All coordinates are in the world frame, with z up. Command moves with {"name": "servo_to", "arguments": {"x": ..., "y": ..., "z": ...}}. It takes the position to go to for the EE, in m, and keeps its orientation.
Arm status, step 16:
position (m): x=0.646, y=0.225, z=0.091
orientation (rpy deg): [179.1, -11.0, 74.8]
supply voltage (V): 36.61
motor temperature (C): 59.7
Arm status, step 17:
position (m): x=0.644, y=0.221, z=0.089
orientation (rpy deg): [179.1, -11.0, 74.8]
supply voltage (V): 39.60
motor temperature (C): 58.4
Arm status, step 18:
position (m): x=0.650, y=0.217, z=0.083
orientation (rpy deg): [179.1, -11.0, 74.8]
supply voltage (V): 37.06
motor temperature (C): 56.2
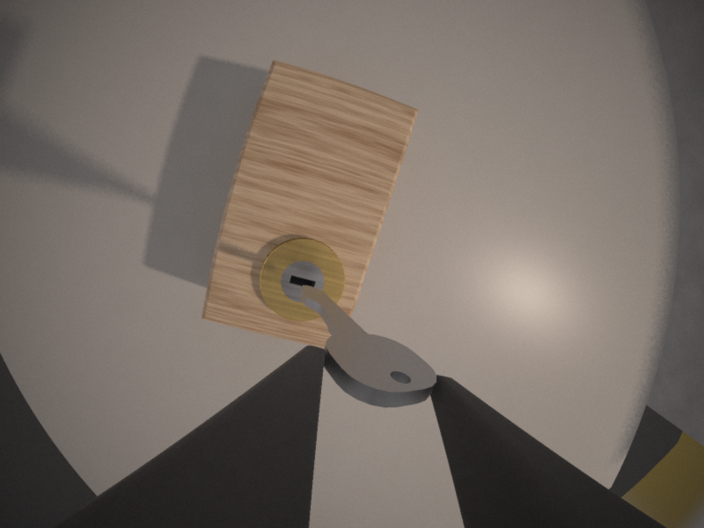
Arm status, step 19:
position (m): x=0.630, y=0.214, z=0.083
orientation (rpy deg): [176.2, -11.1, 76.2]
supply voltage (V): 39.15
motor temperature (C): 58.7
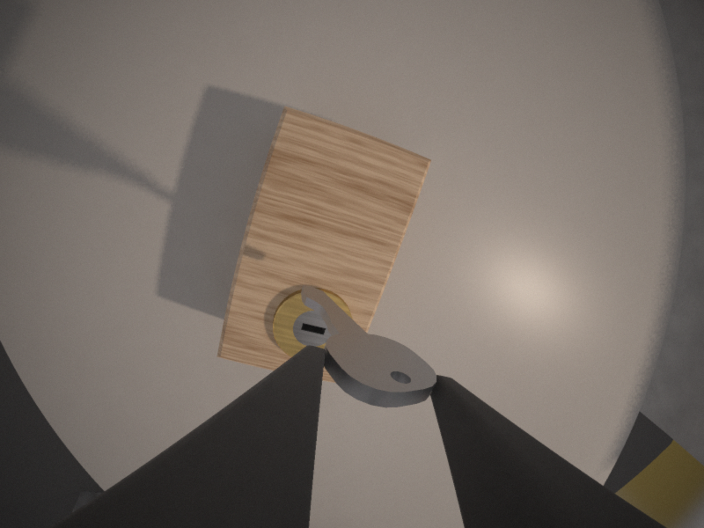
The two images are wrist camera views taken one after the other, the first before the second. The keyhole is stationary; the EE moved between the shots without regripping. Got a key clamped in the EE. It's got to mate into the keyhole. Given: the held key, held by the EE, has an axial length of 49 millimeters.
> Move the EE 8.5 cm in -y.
{"name": "servo_to", "arguments": {"x": 0.630, "y": 0.129, "z": 0.083}}
